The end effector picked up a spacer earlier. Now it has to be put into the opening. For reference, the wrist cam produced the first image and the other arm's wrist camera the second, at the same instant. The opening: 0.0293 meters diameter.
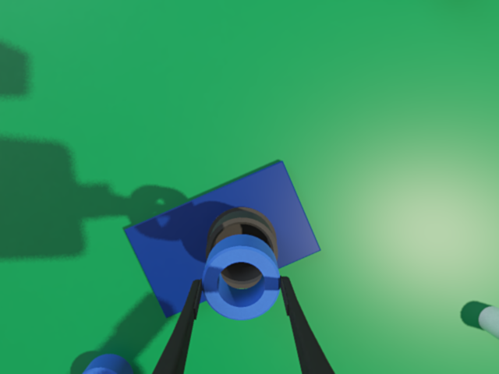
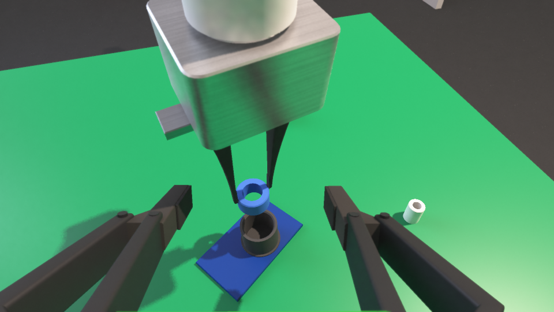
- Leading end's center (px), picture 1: (241, 268)
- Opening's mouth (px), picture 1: (242, 253)
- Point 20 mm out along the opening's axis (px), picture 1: (242, 264)
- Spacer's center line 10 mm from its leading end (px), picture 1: (241, 278)
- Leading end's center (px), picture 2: (253, 200)
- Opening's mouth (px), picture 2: (258, 224)
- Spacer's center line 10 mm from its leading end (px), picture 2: (252, 195)
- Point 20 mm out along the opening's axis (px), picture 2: (256, 213)
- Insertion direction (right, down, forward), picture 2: [0.04, 0.67, 0.74]
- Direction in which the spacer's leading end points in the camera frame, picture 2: [0.01, 0.61, 0.80]
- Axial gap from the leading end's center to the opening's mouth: 36 mm
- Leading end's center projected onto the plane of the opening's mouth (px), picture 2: (257, 222)
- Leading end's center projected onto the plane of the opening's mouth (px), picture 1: (241, 247)
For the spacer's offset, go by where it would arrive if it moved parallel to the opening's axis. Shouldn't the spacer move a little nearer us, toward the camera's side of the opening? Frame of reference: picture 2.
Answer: Yes
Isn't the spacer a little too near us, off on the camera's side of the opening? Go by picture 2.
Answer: No
